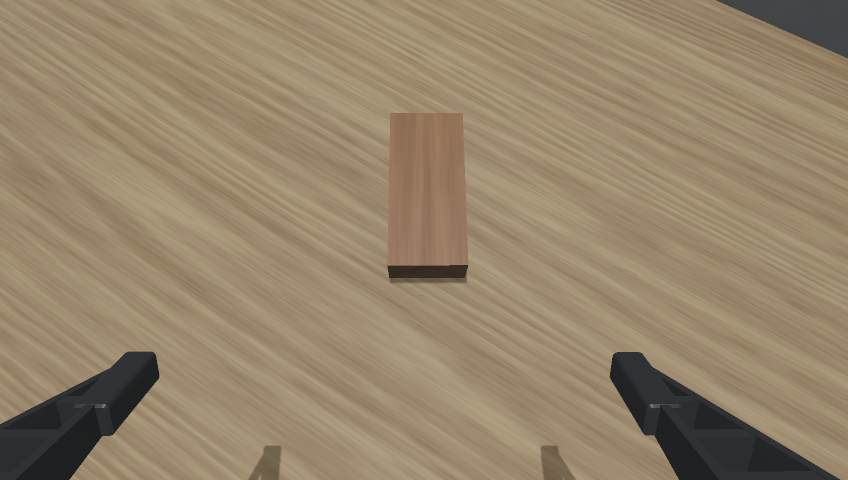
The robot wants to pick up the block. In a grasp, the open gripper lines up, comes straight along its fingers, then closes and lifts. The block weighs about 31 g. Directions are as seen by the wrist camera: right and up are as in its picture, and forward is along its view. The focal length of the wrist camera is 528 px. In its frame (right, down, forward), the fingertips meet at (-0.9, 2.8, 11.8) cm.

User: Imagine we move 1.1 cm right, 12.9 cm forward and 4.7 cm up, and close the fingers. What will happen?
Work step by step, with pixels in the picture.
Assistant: Open fingertips: (320, 199) and (535, 200)
Their height above the table: 1.3 cm
Way in: clear.
The fingers overlap it by 1.0 cm from their tips.
Width at the pads: 3.4 cm
Once gripped, the pads press on it head-on.
Weight: about 31 g
Center of mass: (426, 193)
The pads can hold that.
Answer: It's held firmly, and lifts cleanly.
